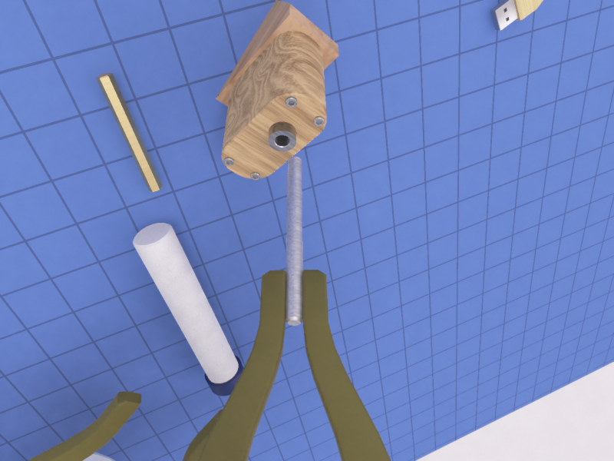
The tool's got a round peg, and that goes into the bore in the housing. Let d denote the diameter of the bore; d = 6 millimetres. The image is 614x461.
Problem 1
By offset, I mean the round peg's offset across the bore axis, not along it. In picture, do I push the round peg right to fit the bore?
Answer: No
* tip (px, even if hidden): (294,160)
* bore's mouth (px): (282,141)
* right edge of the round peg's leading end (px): (300,160)
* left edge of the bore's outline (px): (274,141)
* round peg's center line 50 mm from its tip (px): (294,274)
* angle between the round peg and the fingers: 0°
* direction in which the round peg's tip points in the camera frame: [-0.01, -0.81, 0.58]
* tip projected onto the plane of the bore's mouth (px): (294,141)
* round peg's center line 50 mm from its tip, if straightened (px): (294,274)
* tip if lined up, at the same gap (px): (281,160)
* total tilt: 0°
